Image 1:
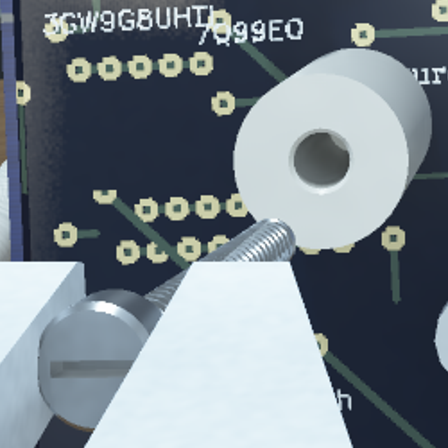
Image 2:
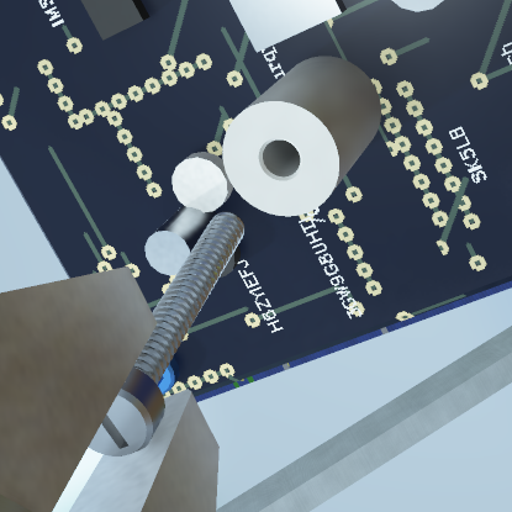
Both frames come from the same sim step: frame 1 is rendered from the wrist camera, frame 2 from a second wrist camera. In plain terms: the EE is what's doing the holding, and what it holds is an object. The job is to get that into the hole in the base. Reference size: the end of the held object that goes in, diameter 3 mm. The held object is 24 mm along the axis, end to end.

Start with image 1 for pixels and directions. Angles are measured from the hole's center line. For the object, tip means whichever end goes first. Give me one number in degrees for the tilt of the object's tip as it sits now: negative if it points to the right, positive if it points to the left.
-7°
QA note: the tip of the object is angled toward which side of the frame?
Right
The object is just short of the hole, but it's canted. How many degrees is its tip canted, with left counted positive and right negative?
-7°
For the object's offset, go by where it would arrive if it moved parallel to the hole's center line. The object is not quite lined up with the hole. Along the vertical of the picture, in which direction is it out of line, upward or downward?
Downward
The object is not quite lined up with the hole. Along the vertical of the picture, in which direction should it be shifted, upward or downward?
Upward
